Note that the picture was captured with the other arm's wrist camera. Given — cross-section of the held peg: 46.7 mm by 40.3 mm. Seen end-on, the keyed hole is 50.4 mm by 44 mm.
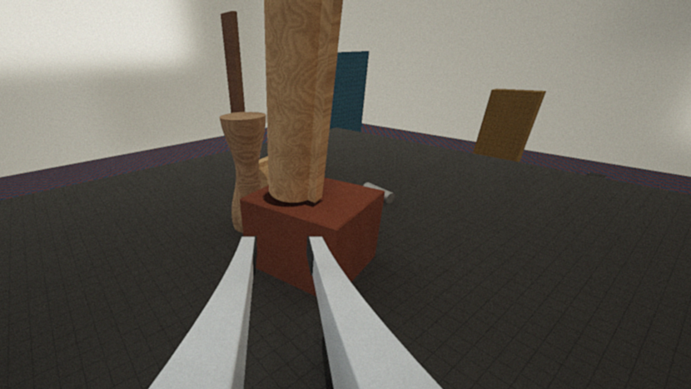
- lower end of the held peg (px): (292, 189)
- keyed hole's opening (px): (289, 195)
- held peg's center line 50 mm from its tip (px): (294, 131)
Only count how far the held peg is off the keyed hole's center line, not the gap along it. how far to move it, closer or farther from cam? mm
closer, 3.7 mm
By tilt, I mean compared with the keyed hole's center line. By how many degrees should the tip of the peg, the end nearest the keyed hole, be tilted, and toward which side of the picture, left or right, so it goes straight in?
2° to the right
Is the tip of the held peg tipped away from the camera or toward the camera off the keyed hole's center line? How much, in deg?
away, 10°
